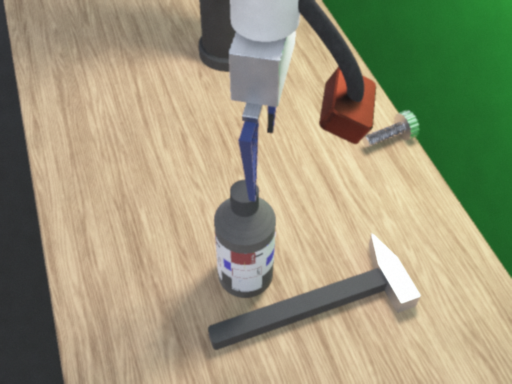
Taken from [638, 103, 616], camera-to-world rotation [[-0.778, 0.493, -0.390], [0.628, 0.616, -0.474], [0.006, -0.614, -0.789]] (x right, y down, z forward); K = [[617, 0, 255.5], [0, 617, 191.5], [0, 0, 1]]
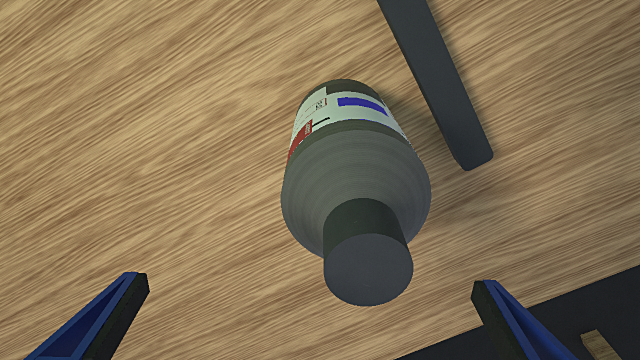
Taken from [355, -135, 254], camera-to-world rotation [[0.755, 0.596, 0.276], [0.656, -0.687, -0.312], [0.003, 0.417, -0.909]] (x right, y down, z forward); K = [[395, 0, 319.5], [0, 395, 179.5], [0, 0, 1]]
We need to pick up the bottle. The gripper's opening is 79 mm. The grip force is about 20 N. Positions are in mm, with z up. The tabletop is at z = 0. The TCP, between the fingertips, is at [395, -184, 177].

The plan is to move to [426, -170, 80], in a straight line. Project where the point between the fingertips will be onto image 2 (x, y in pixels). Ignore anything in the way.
[383, 168]

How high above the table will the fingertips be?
80 mm

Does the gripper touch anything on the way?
Yes

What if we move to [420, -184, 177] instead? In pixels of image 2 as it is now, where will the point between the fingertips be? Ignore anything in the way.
[382, 333]
